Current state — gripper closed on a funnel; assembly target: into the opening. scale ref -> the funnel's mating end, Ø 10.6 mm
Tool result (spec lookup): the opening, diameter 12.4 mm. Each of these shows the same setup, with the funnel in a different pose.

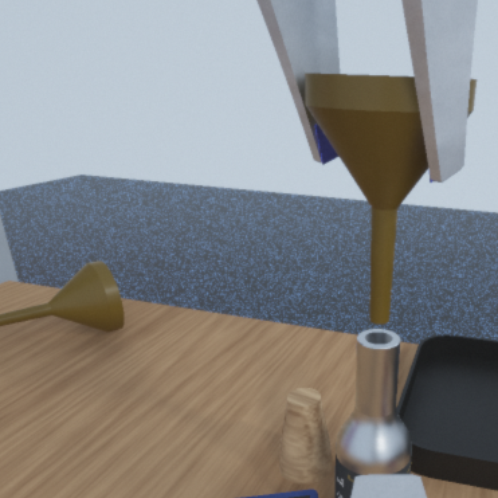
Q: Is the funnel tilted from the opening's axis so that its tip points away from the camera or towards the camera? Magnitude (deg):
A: 0.0 degrees

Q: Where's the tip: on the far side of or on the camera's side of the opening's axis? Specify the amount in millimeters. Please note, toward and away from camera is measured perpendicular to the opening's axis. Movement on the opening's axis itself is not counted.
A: 0.0 mm

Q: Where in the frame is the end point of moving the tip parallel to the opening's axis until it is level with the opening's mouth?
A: (378, 338)

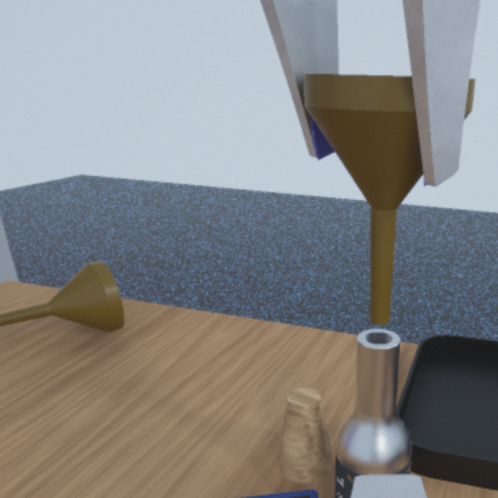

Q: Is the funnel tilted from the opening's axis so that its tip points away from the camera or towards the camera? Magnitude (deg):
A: towards, 0.3 degrees

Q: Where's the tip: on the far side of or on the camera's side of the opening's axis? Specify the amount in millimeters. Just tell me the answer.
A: camera's side, 0.3 mm

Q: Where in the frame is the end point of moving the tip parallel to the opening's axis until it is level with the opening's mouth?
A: (379, 338)

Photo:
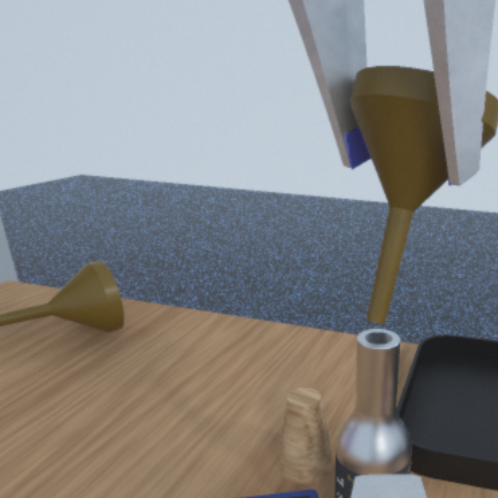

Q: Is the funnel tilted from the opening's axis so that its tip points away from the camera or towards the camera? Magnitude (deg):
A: towards, 15.3 degrees

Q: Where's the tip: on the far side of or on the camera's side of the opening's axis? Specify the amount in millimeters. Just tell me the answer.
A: far side, 1.3 mm

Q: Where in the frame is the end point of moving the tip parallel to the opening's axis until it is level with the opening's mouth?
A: (374, 336)

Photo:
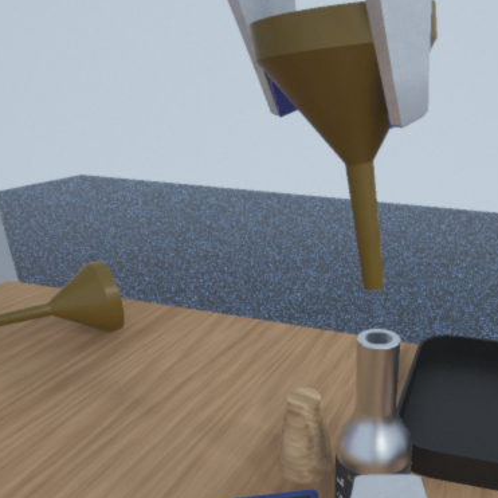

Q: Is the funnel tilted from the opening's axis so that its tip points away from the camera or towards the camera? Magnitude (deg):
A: away, 1.1 degrees

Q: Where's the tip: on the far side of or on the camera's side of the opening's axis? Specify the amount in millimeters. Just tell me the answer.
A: camera's side, 7.3 mm

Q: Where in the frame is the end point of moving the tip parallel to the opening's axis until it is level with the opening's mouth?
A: (371, 345)
